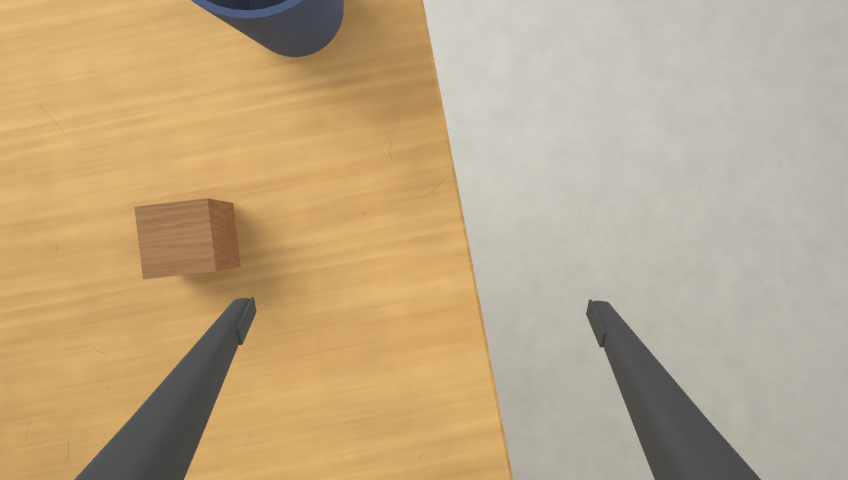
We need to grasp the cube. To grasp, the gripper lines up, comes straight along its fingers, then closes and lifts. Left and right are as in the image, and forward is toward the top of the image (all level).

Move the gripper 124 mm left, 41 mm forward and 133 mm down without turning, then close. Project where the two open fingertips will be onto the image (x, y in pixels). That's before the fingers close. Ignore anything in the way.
(99, 194) and (276, 196)

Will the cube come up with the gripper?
No
